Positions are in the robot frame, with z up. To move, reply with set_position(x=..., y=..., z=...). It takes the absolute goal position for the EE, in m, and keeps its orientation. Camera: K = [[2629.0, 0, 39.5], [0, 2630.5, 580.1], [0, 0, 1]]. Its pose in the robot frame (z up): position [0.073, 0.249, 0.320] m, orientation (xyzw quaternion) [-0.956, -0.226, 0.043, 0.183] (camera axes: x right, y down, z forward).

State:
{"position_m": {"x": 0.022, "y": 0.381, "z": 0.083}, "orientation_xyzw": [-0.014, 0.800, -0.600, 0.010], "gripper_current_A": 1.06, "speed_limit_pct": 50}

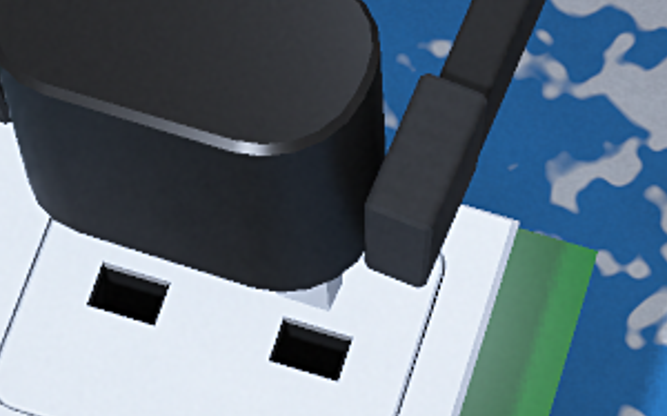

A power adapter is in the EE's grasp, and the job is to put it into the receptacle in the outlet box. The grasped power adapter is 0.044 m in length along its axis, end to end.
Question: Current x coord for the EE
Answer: 0.022 m

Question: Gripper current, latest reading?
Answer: 1.06 A

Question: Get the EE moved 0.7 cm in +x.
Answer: set_position(x=0.029, y=0.381, z=0.083)
